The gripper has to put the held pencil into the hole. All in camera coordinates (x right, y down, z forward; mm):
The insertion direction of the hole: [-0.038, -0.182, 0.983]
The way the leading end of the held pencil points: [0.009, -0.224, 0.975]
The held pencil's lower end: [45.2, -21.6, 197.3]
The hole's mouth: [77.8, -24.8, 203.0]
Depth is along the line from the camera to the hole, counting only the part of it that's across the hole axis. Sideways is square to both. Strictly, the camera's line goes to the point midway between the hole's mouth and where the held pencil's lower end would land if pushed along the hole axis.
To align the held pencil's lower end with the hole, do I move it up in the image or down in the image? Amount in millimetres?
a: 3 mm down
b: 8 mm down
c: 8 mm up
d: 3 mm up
c
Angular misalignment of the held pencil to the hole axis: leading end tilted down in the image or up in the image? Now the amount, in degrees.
3° up
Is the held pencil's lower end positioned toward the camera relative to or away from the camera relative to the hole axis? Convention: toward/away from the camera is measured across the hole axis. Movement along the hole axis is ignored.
toward
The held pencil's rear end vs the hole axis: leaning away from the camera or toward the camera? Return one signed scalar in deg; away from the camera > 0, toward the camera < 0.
-2
